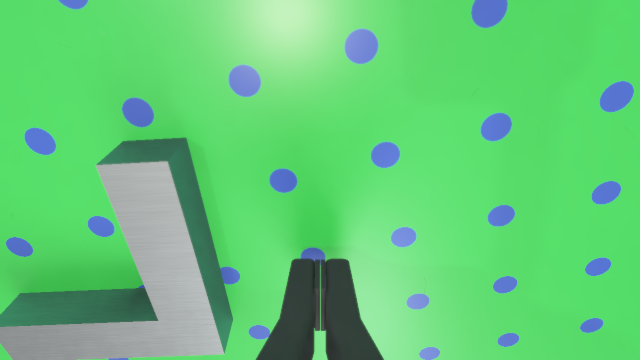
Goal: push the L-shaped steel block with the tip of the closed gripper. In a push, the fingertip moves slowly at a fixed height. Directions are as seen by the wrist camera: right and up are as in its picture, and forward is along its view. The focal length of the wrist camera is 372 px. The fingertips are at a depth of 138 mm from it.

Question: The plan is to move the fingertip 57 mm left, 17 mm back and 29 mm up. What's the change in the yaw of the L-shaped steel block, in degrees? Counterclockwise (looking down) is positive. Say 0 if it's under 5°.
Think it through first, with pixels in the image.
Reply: The push goes from [320, 279] to [144, 202].
In the image, it goes mostly left.
The center of mass is at [140, 288].
The push's line passes above the center of mass.
Pushing left, above the center of mass, turns it counterclockwise.
Answer: 27
